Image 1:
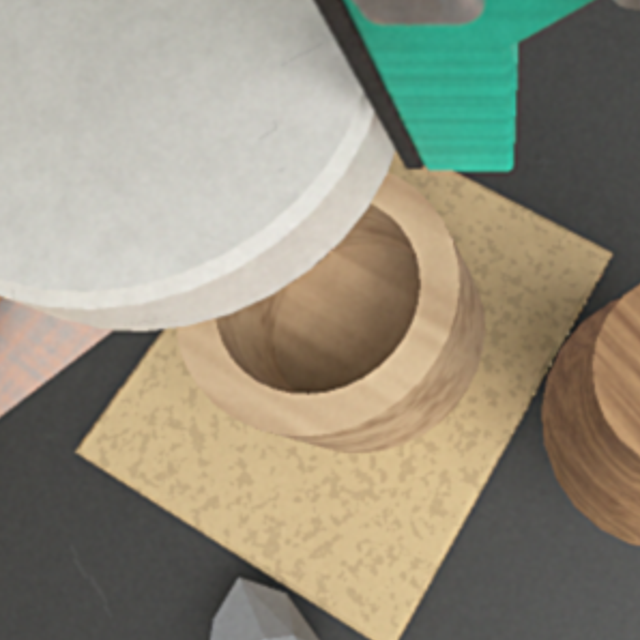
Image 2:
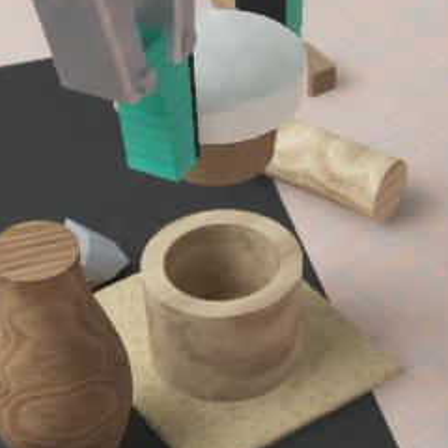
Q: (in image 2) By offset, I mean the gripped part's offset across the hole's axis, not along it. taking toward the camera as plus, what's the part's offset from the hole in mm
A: +4.5 mm
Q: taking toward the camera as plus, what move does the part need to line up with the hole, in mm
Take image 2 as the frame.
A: -4.5 mm
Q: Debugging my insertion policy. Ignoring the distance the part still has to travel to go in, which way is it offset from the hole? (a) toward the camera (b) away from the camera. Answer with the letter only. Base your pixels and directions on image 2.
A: a
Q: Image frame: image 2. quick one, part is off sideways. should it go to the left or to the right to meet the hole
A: to the left
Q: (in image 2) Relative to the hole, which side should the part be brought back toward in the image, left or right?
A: Left
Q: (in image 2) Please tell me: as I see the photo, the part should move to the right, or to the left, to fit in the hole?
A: To the left
